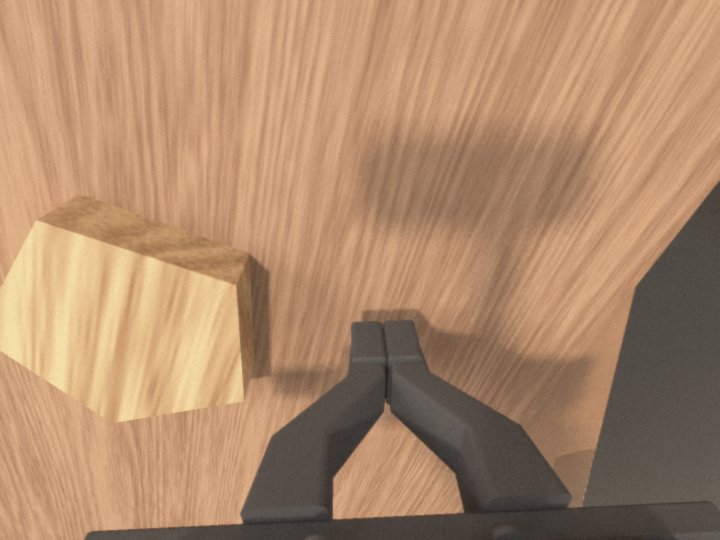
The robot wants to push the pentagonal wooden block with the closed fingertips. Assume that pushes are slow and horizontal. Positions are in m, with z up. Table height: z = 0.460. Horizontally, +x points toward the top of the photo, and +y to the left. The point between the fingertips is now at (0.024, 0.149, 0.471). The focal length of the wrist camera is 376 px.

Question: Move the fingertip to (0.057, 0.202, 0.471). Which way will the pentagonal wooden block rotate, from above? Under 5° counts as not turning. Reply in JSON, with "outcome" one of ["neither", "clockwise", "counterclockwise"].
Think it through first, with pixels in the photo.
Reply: The push goes from (381, 344) to (193, 262).
In the photo, it goes mostly left.
The center of mass is at (139, 324). Projected to the push's height, it's at (135, 329).
The push's line passes above the center of mass.
Pushing left, above the center of mass, turns it counterclockwise.
Answer: {"outcome": "counterclockwise"}

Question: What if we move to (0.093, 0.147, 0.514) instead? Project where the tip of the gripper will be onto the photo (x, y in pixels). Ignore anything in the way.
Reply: (445, 188)

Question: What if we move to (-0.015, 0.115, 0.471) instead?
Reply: (468, 417)

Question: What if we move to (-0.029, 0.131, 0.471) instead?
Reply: (421, 439)
